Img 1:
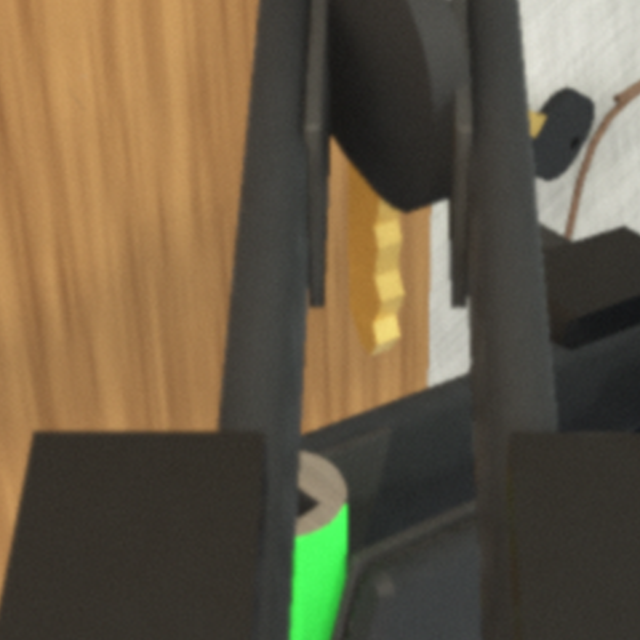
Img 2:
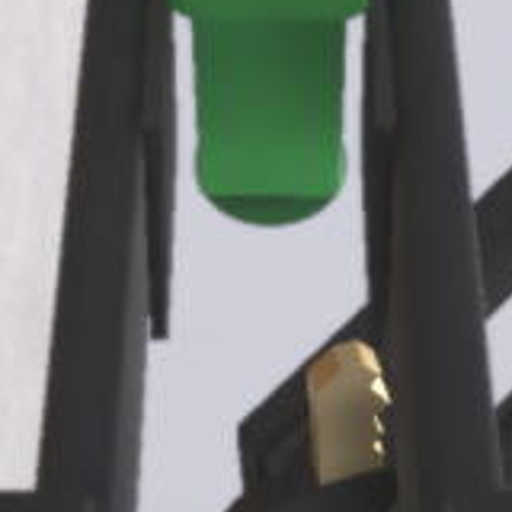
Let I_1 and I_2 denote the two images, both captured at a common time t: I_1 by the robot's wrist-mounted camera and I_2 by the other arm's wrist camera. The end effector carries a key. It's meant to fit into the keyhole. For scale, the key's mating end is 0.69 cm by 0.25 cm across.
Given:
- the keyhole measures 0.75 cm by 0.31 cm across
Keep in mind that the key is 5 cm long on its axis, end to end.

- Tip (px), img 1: (376, 345)
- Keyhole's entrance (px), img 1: (285, 493)
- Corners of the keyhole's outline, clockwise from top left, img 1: (250, 482), (272, 467), (321, 503), (299, 519)
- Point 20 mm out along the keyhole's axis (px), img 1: (284, 349)
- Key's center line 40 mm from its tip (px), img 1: (376, 19)
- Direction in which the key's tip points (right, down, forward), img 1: [0.00, 0.81, 0.59]
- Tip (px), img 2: (348, 355)
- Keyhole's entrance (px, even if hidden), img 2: (270, 161)
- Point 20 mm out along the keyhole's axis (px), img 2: (271, 289)
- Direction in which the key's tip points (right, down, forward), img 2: [-0.04, -0.56, -0.82]
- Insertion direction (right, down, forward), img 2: [0.00, -0.61, -0.79]
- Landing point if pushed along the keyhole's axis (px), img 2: (354, 224)
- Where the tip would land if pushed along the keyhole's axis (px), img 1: (372, 497)
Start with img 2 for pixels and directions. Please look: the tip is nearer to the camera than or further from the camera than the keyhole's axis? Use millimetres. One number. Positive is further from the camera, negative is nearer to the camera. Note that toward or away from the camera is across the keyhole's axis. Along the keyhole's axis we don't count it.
-6
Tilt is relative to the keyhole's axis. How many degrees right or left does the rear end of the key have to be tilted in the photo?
1.7° left.
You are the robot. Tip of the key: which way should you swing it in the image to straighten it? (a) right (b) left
a
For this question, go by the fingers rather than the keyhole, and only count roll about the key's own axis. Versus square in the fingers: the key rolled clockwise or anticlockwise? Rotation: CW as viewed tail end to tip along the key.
Anticlockwise
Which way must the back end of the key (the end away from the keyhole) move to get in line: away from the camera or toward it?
Toward it
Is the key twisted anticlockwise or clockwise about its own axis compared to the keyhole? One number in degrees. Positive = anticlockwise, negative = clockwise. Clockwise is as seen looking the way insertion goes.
-17.7
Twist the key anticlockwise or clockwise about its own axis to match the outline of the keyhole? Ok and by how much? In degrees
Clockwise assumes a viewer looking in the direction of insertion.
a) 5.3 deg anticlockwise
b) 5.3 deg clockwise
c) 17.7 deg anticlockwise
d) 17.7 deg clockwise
c
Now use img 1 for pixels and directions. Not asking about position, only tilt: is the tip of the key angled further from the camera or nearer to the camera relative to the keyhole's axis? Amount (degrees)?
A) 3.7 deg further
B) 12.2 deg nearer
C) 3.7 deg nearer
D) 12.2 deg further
A
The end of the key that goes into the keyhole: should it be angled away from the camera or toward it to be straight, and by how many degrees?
Toward the camera, 3.7°
